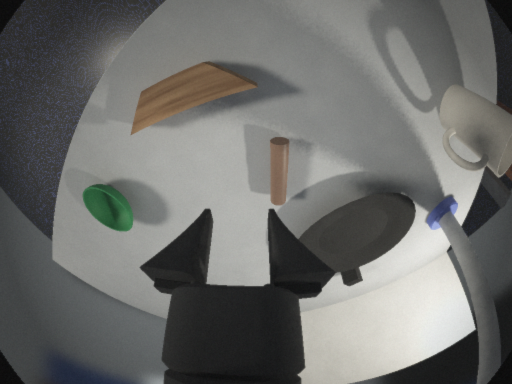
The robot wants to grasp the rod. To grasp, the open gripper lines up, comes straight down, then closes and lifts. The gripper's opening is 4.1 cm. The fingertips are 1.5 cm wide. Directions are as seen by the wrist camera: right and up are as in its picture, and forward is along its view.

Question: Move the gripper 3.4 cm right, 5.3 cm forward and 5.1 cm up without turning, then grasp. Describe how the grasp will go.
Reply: It's held firmly, and lifts cleanly.

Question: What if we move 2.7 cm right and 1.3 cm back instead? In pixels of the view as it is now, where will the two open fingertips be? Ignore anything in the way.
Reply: (247, 217) and (309, 217)

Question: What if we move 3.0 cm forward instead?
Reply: (219, 210) and (265, 211)

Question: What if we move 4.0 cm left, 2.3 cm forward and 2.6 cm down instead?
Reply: (177, 239) and (220, 241)

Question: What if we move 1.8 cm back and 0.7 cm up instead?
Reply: (205, 207) and (269, 207)

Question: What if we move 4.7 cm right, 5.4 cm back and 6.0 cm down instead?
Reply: (282, 335) and (350, 324)

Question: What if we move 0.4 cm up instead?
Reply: (211, 209) and (268, 209)

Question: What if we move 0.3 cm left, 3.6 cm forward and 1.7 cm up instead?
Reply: (217, 191) and (261, 191)

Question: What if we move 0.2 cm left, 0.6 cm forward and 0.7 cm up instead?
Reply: (210, 205) and (264, 205)
